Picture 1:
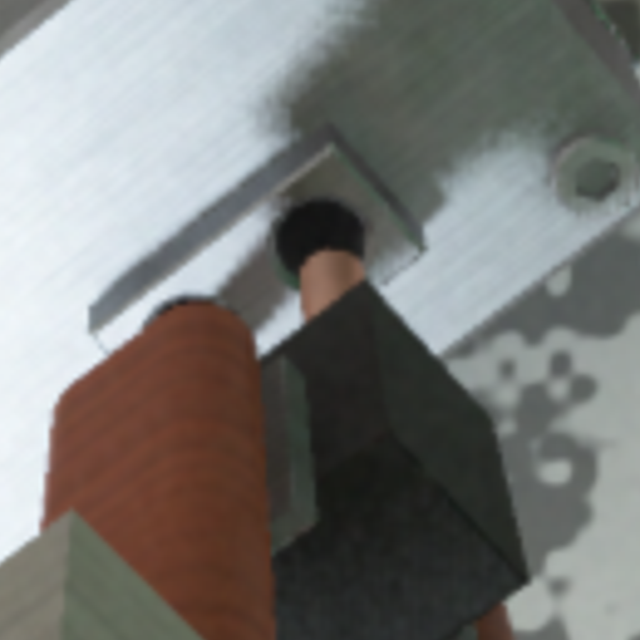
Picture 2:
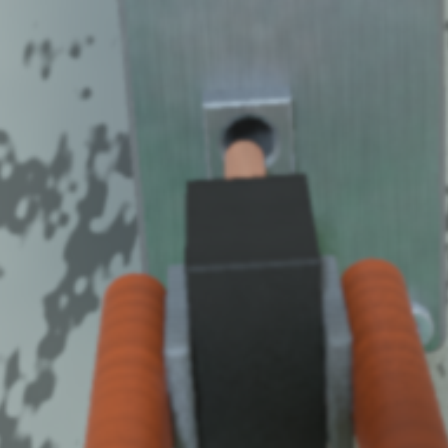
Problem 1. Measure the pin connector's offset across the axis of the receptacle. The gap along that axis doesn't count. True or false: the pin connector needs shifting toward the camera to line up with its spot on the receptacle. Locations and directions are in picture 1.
True

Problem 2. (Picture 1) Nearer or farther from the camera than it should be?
farther

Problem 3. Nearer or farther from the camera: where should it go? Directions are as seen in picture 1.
nearer
